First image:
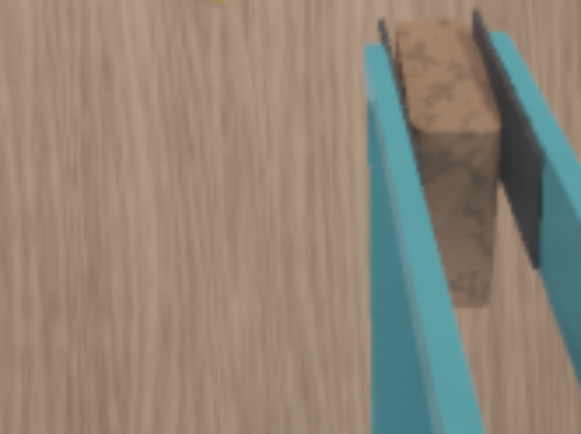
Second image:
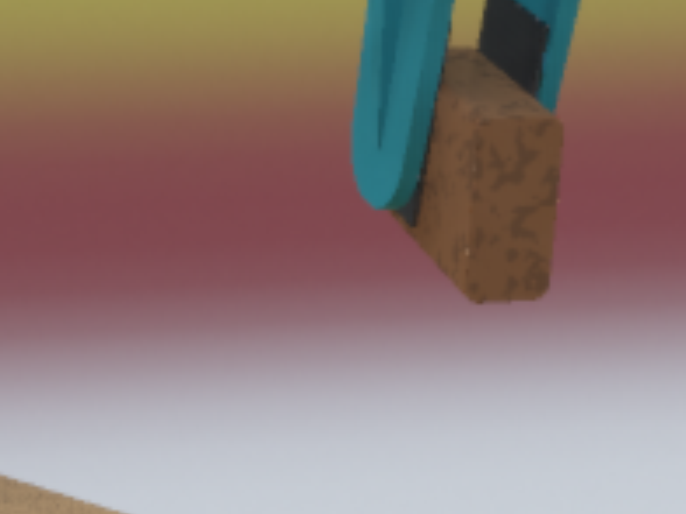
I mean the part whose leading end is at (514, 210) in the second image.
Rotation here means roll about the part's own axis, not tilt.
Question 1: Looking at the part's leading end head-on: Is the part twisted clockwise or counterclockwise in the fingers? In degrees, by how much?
counterclockwise, 4°

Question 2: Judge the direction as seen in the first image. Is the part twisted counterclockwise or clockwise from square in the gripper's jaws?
clockwise

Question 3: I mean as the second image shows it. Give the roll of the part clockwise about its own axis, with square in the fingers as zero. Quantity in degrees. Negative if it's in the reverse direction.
-4

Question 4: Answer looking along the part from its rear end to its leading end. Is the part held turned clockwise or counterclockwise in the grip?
clockwise
